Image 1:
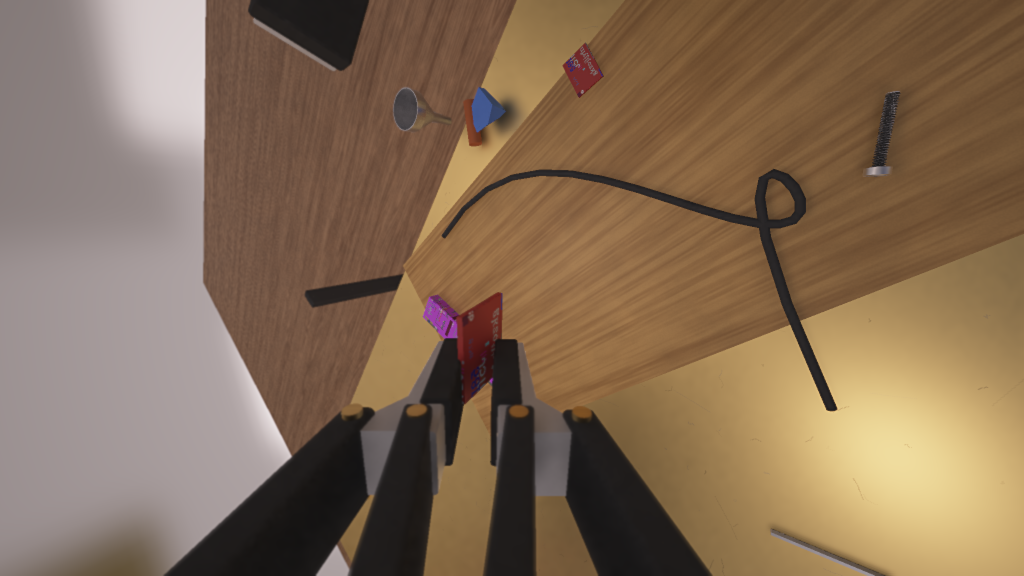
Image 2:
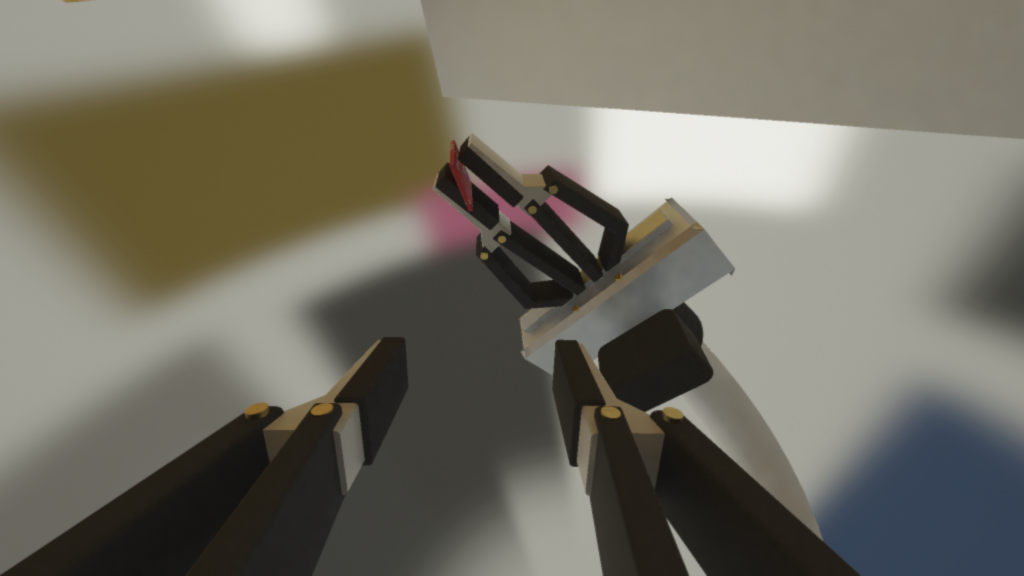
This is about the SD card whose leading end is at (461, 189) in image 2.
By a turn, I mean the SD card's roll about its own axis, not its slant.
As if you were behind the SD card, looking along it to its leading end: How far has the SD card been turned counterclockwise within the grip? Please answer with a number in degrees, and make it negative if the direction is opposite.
30
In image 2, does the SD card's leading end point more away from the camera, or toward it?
Toward
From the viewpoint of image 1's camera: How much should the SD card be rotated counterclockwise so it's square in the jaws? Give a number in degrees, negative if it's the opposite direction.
30
